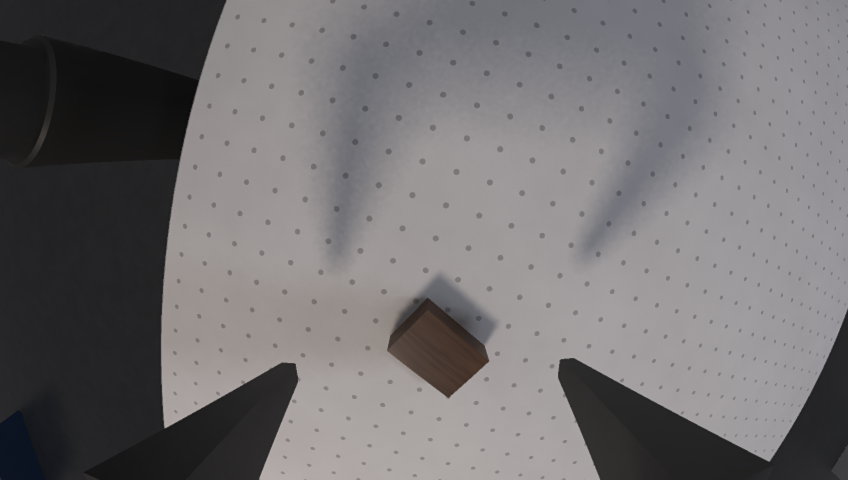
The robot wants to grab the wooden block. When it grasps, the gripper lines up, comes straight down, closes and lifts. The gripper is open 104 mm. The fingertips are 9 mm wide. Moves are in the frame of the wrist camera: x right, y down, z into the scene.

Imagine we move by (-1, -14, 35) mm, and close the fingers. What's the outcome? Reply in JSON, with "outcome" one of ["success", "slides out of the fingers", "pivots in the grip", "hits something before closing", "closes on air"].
{"outcome": "slides out of the fingers"}
